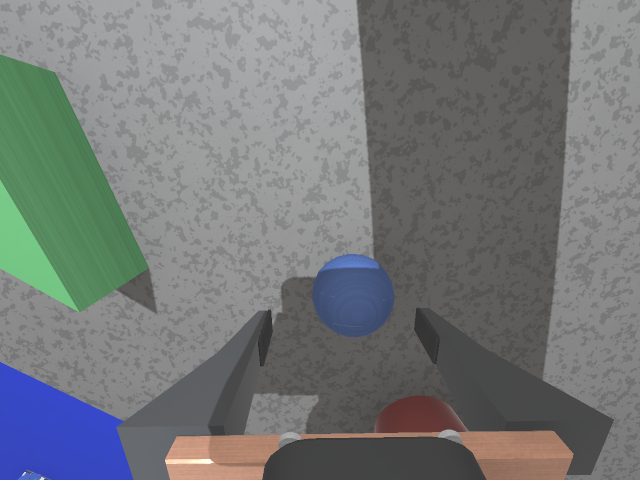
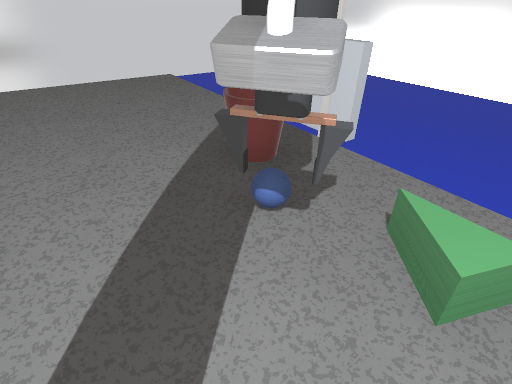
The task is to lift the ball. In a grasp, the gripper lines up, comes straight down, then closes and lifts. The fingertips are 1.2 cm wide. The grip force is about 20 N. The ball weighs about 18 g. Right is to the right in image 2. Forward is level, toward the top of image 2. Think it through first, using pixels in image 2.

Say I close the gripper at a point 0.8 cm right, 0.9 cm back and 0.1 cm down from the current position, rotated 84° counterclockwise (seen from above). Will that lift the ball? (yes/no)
Open fingertips: (277, 198) and (297, 166)
Their height above the table: 2.9 cm
Way in: clear.
The fingers overlap it by 0.7 cm from their tips.
They meet a corner or a slope.
That's too steep for friction to hold.
Answer: no
